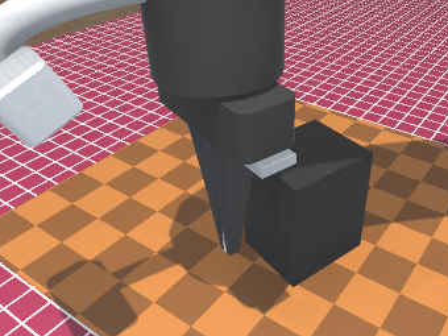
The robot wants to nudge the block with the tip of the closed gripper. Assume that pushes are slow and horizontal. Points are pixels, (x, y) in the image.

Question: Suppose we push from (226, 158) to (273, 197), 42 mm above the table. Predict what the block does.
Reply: It slides, and turns counterclockwise by about 15° (seen from above).
